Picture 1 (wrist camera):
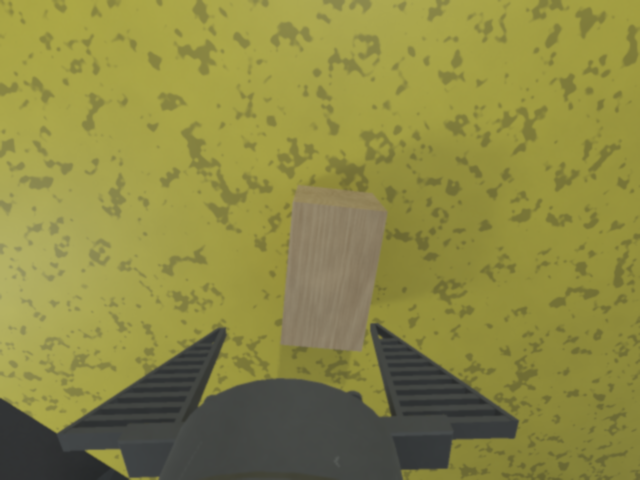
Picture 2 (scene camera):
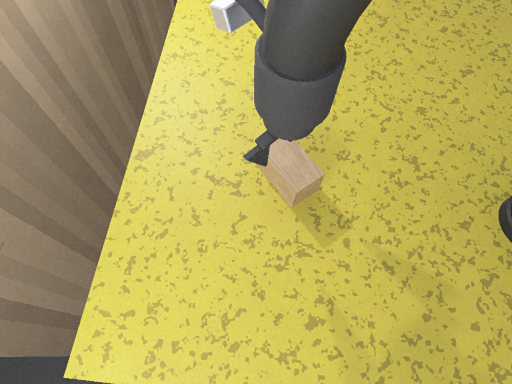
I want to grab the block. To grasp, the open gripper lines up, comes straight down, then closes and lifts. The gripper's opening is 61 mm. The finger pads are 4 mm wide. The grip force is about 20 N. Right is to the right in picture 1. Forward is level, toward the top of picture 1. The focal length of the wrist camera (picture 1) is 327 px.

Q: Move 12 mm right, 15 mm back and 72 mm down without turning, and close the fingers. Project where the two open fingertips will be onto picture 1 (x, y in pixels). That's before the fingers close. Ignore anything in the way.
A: (276, 284) and (370, 282)

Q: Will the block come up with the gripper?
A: Yes.

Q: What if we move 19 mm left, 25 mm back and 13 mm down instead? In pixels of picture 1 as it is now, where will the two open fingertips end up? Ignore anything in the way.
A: (198, 360) and (323, 356)

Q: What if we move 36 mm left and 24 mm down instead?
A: (166, 302) and (290, 299)

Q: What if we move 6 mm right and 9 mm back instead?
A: (242, 349) and (382, 345)

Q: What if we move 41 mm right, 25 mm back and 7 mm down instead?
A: (322, 367) and (452, 364)
